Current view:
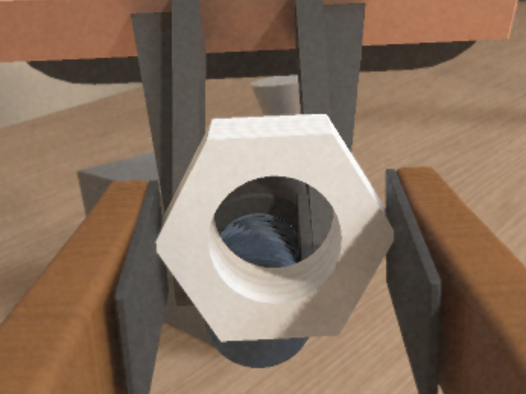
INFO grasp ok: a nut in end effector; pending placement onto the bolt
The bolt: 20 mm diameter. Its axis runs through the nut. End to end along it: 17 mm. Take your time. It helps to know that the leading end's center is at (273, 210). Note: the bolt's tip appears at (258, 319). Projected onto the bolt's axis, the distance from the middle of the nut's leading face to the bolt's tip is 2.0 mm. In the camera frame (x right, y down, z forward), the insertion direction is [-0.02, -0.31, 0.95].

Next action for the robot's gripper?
Shift the nut 2.9 mm left and 20.3 mm to the far side. Then push it straight on.
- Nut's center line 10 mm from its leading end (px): (274, 227)
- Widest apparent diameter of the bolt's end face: 103 px
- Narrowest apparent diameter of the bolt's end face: 95 px
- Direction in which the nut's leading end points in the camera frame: [-0.02, -0.31, 0.95]
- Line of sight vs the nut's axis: 16°
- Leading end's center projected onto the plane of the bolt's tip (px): (273, 207)
